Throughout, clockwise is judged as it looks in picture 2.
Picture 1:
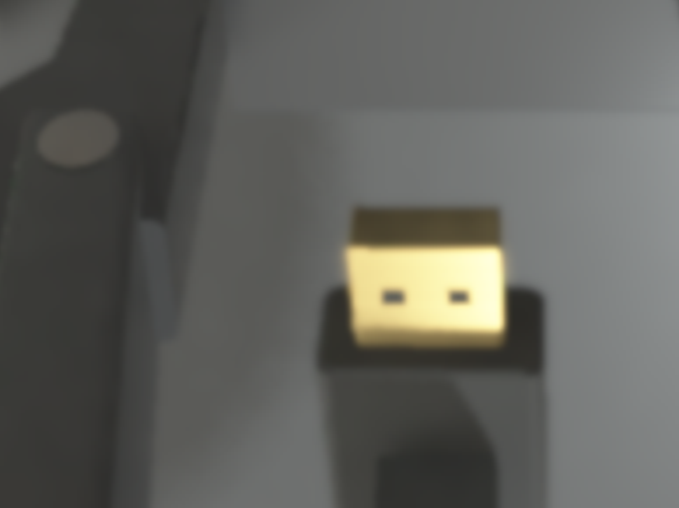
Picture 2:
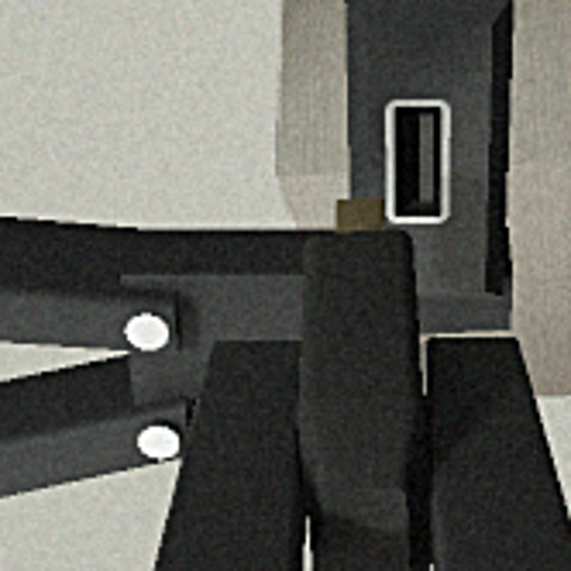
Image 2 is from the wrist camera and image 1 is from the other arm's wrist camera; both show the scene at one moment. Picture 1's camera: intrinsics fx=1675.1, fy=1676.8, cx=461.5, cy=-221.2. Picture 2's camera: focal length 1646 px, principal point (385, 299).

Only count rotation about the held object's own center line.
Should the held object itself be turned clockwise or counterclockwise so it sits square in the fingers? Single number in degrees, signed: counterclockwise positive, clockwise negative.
-2
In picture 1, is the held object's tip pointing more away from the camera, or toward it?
toward
